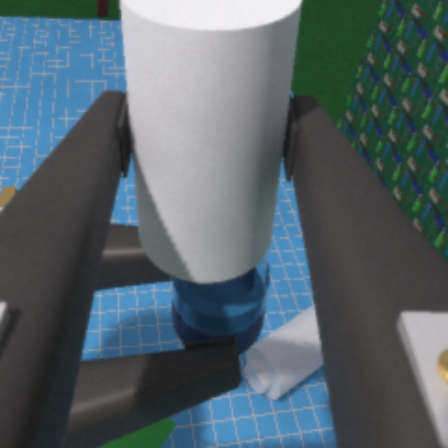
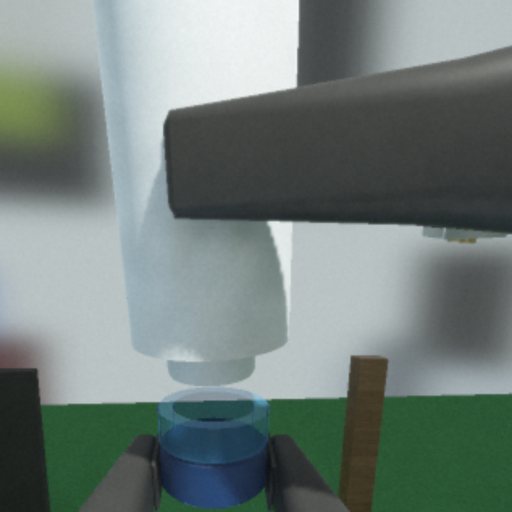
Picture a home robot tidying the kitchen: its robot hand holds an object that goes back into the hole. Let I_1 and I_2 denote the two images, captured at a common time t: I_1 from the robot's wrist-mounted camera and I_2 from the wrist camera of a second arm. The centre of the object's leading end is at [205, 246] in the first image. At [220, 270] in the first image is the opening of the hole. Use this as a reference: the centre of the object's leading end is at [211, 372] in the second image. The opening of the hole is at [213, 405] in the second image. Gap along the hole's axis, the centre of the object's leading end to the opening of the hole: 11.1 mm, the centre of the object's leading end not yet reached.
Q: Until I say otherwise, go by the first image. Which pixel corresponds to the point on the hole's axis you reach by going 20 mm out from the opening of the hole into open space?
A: [223, 227]
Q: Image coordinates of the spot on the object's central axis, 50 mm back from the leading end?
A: [208, 108]
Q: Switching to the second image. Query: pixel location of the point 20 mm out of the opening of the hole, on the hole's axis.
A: [213, 333]
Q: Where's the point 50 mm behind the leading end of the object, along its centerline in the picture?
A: [202, 148]
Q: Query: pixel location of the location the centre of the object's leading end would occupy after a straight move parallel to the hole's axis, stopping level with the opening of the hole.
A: [211, 412]
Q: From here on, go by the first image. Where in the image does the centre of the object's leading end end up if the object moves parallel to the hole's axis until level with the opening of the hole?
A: [204, 270]
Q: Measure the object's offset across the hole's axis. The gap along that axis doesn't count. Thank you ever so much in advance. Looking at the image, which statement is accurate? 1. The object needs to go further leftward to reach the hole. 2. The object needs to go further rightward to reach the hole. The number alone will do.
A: 2
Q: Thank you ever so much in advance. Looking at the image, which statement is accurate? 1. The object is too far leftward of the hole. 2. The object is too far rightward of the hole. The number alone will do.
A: 1
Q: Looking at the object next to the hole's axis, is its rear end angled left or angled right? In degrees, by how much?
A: Left, 0.9 degrees
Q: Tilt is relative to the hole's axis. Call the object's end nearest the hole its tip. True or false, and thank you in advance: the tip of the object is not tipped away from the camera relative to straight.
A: True
